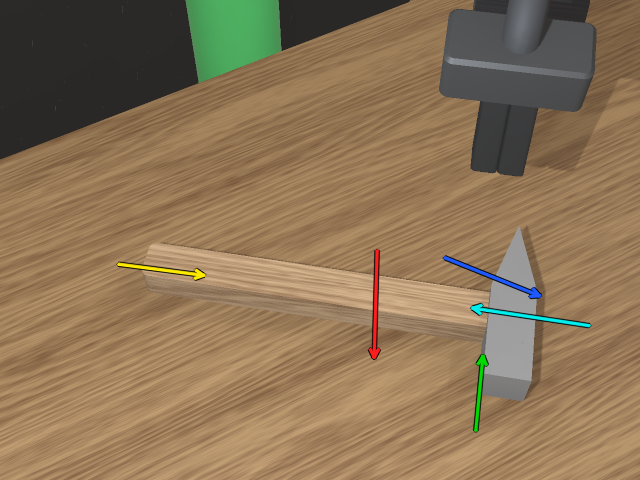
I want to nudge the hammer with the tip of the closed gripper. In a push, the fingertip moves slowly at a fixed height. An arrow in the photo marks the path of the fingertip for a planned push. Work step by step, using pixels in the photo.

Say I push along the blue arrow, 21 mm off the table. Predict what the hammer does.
Center of mass: [485, 319]
Path: [445, 257] to [539, 295]
Looking along the push, its line passes 27 mm left of the center of mass.
Pushing on the left turns it clockwise.
Answer: It slides, and turns clockwise by about 40° (seen from above).
